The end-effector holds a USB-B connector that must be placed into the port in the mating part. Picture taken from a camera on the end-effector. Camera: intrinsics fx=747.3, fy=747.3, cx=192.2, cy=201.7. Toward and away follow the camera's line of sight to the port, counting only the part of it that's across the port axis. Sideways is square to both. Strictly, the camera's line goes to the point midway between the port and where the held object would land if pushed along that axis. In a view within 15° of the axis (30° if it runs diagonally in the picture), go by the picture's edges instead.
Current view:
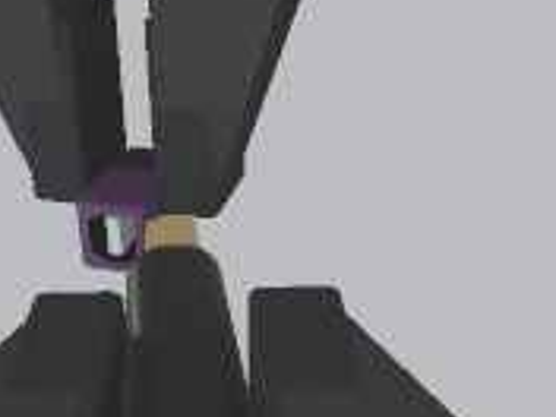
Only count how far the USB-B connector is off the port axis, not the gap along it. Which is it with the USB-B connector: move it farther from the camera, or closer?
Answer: Move it farther from the camera, 8.3 mm.
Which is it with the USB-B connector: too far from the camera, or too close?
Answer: Too close to the camera, 8.3 mm.
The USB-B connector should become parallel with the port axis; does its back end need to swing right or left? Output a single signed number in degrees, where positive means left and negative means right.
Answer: 17.3
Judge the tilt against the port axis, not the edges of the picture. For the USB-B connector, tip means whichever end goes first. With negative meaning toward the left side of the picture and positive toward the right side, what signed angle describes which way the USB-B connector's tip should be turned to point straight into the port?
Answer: +17.3°
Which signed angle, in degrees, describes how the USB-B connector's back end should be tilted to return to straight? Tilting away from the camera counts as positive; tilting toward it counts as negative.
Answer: +15.2°
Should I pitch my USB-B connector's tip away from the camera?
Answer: No.
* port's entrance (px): (111, 238)
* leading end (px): (169, 238)
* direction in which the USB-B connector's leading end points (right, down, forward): [-0.08, -0.42, 0.91]
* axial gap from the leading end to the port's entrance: 1.8 mm
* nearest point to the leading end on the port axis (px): (107, 244)
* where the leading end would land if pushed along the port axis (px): (173, 232)
